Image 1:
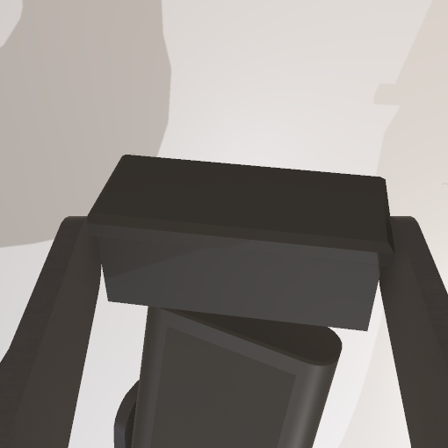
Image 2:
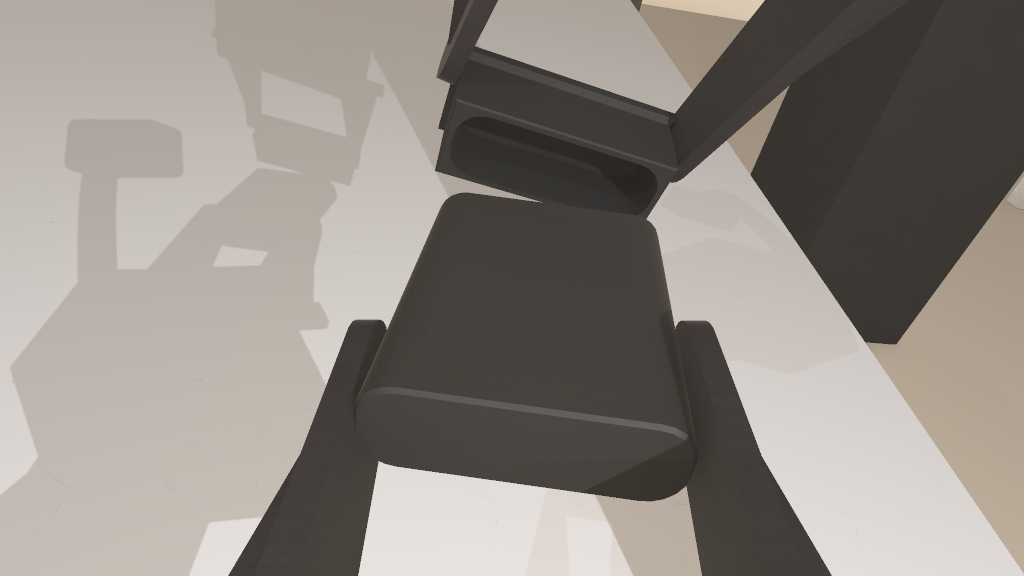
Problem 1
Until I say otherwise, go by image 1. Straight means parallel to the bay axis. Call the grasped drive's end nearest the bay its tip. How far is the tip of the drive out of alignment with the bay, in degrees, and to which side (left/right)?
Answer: 8.2 degrees, right
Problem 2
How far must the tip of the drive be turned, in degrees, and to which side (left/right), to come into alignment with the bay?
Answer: 8.2 degrees, left
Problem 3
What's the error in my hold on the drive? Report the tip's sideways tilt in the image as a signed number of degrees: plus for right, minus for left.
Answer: 8.2°
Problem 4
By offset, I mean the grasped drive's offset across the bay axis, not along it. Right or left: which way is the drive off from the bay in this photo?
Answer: It's off to the right.
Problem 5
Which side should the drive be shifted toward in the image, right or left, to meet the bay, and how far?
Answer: Left, 1 mm
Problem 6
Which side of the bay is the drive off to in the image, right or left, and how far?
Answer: Right, 1 mm
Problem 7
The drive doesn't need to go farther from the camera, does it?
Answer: No, it doesn't.
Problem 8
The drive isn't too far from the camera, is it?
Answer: Yes, it is.
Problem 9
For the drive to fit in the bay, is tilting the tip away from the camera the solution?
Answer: No
